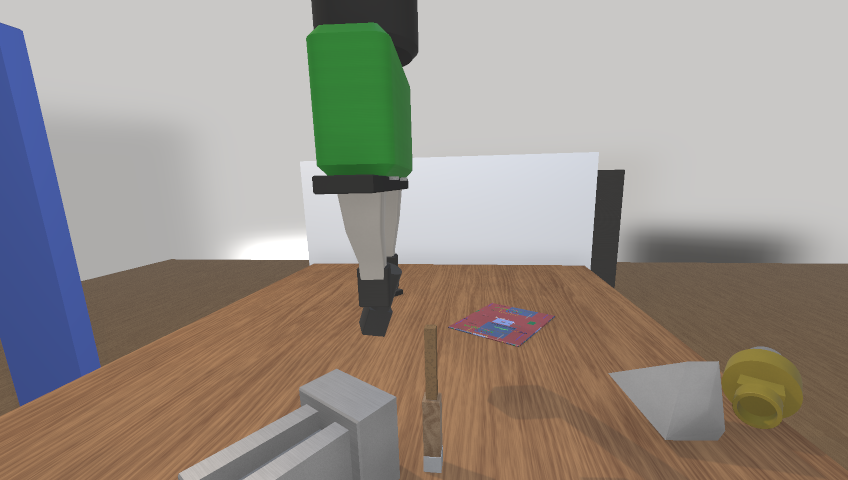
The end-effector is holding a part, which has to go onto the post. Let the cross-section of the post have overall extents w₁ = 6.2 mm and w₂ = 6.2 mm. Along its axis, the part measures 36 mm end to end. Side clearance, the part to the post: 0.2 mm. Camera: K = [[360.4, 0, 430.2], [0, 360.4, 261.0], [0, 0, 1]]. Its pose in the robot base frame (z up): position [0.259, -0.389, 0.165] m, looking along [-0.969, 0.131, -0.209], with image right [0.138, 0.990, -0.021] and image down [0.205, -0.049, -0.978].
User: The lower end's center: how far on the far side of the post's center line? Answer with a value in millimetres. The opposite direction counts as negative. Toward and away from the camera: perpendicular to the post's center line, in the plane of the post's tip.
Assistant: -7
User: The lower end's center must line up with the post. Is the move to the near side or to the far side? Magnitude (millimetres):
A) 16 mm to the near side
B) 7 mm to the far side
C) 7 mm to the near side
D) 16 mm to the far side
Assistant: B
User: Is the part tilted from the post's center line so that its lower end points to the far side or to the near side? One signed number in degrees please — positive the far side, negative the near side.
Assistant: 8.2
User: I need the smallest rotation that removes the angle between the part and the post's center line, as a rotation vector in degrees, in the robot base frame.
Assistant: [18, -9, 0]
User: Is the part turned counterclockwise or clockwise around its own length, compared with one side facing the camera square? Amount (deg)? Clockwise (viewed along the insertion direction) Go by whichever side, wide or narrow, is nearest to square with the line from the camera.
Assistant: Counterclockwise, 19.2°
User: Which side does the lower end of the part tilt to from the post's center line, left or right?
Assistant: Left
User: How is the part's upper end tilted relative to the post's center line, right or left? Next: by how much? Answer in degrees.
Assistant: Right, 18.7°
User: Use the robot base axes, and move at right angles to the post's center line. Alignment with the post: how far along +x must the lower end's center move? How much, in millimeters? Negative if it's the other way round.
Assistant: -5
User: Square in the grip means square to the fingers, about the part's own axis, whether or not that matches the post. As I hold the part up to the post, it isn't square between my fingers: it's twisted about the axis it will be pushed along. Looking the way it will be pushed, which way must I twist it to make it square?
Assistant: Clockwise
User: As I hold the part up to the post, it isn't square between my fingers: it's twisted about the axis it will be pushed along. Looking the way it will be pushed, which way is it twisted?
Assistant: Counterclockwise
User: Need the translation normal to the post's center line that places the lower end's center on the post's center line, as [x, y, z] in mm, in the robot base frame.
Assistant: [-5.4, 31.4, 0.0]
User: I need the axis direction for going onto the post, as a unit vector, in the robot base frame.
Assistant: [0.00, 0.00, -1.00]
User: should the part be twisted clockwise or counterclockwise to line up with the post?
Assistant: clockwise
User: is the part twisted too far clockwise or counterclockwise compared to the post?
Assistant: counterclockwise
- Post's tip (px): (430,326)
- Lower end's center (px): (371,329)
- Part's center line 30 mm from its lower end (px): (387,278)
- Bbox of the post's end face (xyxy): [423, 324, 436, 329]
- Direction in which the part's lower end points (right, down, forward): [-0.31, 0.90, 0.30]
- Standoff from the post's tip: 3 mm
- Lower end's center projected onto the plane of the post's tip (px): (372,334)
